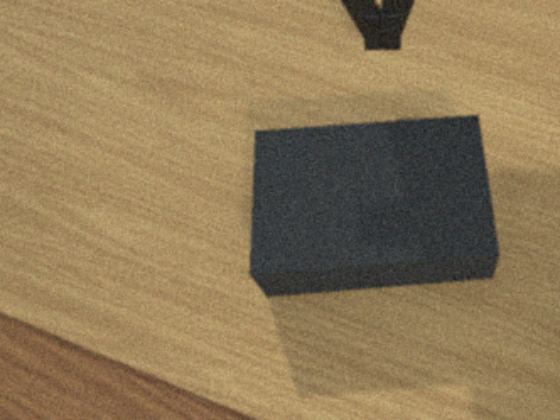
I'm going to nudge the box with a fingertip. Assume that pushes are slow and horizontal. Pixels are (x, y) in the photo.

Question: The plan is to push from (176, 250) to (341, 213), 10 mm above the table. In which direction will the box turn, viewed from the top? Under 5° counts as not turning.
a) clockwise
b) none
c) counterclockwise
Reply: b
